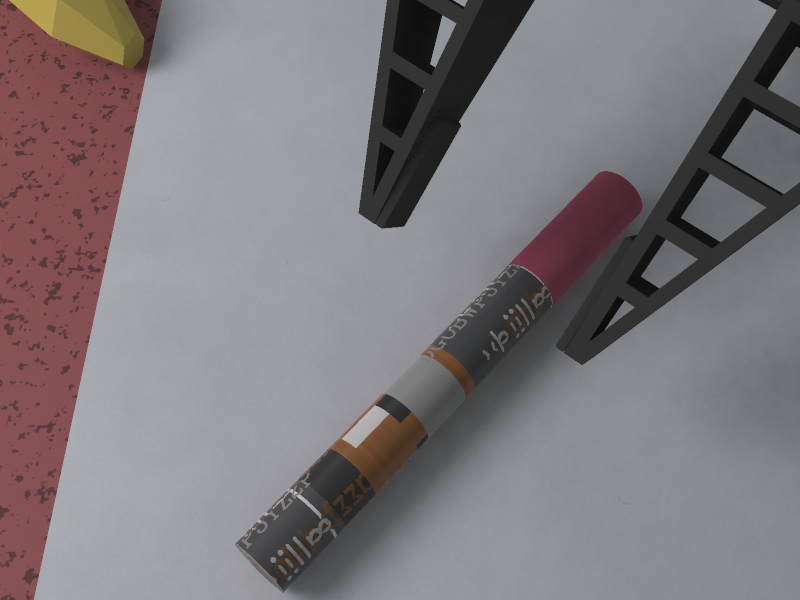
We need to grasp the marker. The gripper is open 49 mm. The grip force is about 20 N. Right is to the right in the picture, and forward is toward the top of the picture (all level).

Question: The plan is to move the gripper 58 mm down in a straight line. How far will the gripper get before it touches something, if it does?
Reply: About 31 mm
